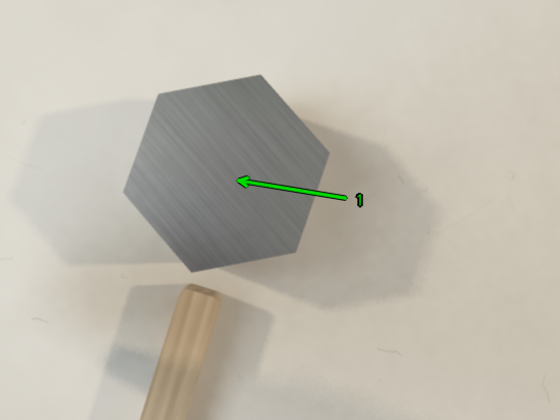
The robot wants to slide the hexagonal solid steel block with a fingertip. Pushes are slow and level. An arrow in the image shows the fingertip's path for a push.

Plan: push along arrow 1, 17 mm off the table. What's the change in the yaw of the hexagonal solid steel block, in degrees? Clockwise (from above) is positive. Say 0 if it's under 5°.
0
